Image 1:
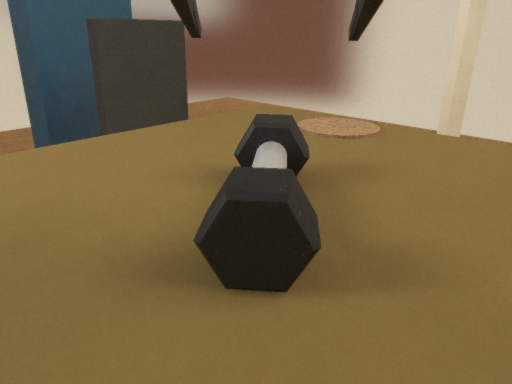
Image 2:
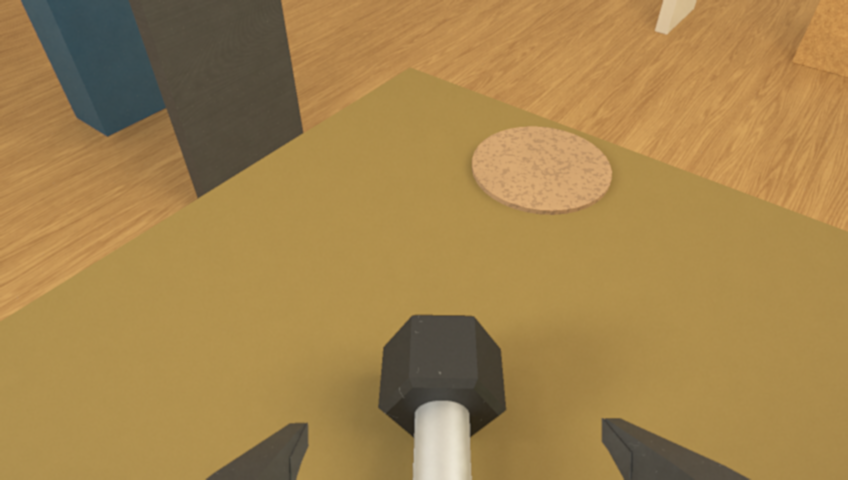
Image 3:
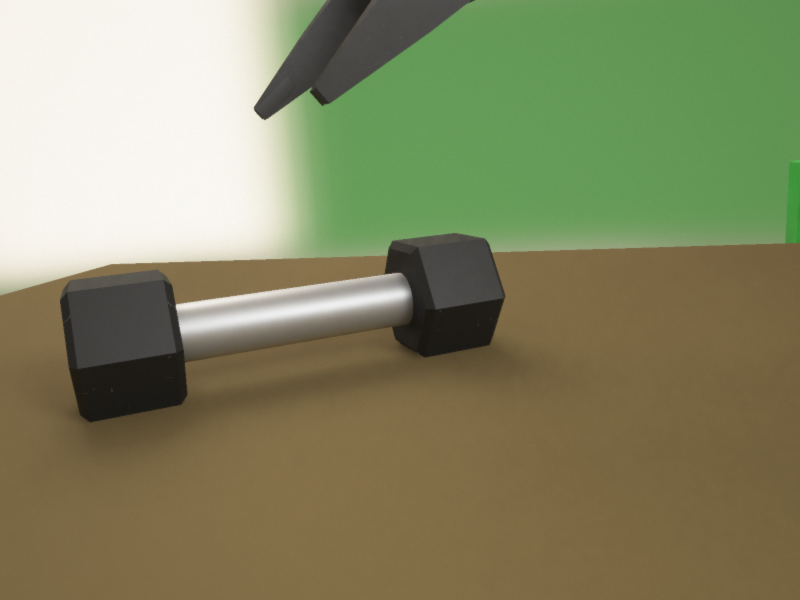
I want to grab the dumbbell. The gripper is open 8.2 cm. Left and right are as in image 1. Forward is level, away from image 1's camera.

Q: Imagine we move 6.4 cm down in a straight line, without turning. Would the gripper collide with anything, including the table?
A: No
